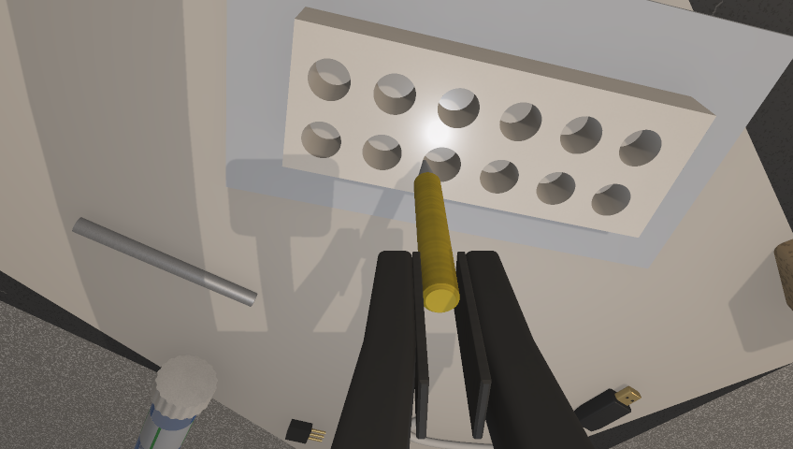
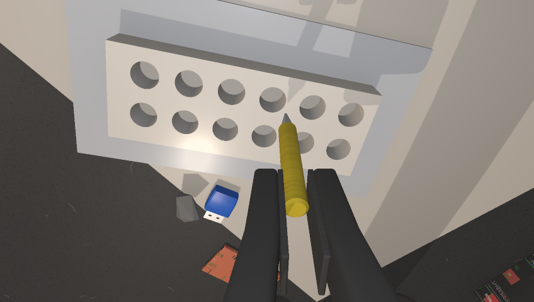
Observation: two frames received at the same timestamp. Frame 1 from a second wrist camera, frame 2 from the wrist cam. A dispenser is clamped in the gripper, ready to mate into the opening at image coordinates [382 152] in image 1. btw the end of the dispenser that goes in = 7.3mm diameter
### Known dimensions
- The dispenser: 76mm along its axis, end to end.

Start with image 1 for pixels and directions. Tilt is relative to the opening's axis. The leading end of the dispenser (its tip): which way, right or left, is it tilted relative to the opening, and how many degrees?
Left, 2°
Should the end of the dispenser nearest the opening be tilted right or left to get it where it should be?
right
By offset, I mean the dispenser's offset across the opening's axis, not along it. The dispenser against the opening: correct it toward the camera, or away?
away
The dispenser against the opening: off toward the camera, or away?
toward the camera
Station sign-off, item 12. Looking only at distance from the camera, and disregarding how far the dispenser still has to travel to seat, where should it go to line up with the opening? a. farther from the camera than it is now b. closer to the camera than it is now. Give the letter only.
a
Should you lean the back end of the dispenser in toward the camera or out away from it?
away
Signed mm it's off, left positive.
-15.9 mm
